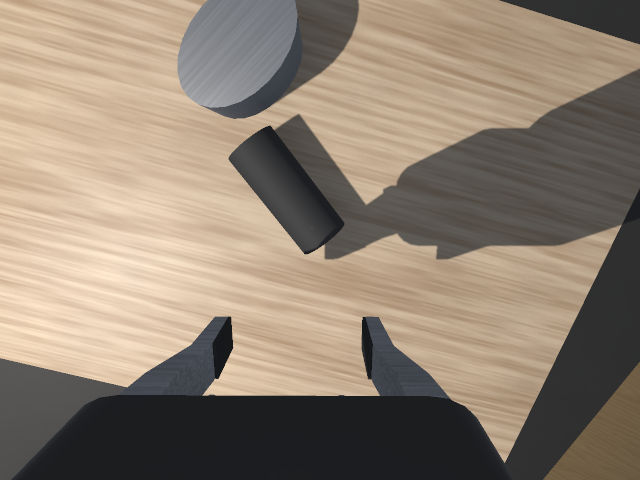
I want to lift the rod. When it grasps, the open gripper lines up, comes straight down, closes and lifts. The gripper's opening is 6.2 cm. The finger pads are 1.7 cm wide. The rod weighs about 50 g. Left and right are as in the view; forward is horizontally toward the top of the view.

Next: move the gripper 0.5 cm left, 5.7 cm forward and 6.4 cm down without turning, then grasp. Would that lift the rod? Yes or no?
Yes

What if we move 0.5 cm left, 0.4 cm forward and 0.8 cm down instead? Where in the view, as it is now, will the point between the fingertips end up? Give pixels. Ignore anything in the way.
(287, 317)

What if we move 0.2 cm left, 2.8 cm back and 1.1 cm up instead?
(291, 399)

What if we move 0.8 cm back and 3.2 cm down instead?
(301, 317)

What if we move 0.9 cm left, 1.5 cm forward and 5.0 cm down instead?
(288, 268)
